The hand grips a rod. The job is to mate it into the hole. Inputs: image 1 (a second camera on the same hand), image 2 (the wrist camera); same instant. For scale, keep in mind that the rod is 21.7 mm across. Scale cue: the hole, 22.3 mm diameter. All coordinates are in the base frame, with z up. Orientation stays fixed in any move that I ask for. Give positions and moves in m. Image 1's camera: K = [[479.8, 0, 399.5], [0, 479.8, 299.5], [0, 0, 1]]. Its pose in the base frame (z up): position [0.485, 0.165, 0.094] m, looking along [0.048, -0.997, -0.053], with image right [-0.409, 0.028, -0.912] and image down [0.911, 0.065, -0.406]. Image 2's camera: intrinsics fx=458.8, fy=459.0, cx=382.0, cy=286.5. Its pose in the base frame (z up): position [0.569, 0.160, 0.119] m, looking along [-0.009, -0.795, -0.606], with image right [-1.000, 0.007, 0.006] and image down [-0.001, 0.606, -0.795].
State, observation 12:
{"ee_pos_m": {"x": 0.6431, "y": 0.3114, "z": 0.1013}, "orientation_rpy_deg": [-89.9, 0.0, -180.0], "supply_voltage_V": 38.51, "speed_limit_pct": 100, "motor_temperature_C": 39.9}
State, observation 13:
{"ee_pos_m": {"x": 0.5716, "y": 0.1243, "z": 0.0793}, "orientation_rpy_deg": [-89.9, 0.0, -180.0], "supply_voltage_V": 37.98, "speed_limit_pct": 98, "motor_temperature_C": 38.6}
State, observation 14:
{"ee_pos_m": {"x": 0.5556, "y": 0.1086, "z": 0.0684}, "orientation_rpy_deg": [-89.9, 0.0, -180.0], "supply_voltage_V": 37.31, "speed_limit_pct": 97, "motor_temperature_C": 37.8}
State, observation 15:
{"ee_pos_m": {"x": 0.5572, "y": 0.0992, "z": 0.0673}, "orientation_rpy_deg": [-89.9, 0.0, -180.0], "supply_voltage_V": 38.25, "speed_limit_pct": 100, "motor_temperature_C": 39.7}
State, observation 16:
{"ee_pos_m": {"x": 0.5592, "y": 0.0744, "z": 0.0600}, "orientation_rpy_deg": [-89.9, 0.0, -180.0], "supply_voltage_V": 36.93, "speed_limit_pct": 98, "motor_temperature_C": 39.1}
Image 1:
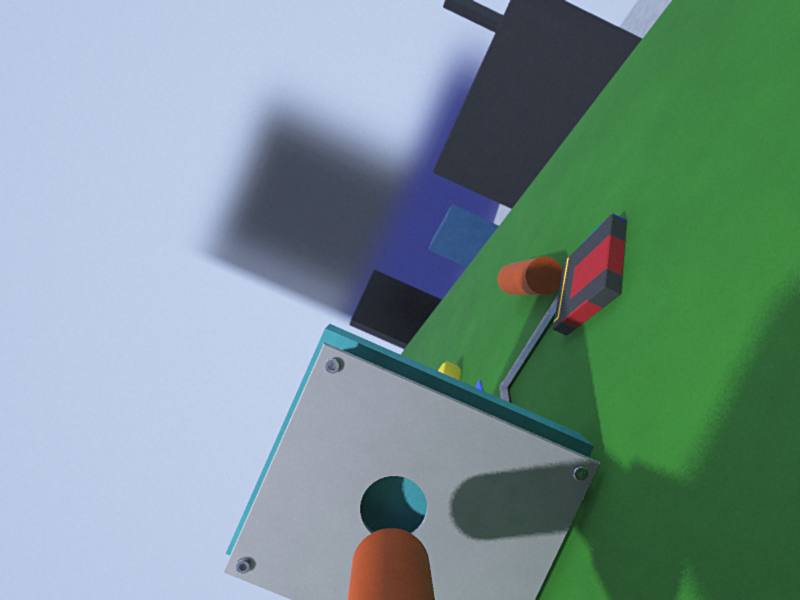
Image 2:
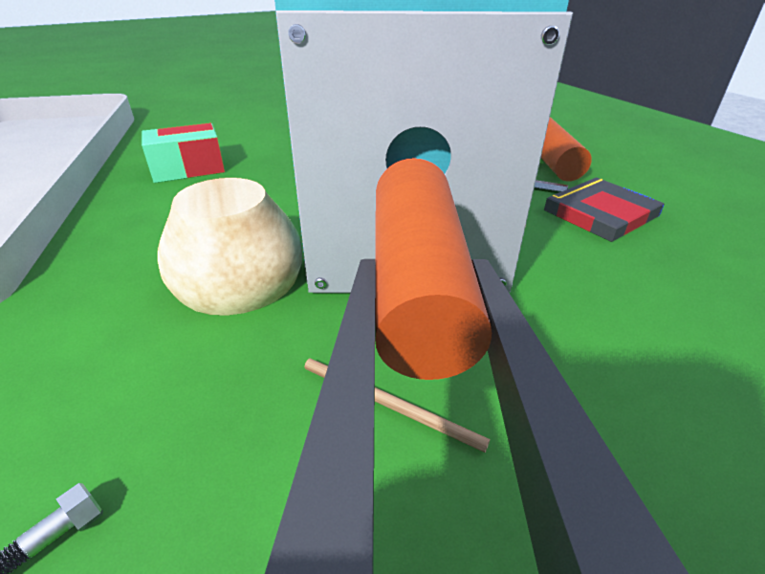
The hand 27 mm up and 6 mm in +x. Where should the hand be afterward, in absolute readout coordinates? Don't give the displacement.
{"x": 0.5652, "y": 0.0744, "z": 0.0870}
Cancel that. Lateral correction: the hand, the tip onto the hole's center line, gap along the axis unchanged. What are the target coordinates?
{"x": 0.5557, "y": 0.0744, "z": 0.0603}
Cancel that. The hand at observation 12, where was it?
{"x": 0.6431, "y": 0.3114, "z": 0.1013}
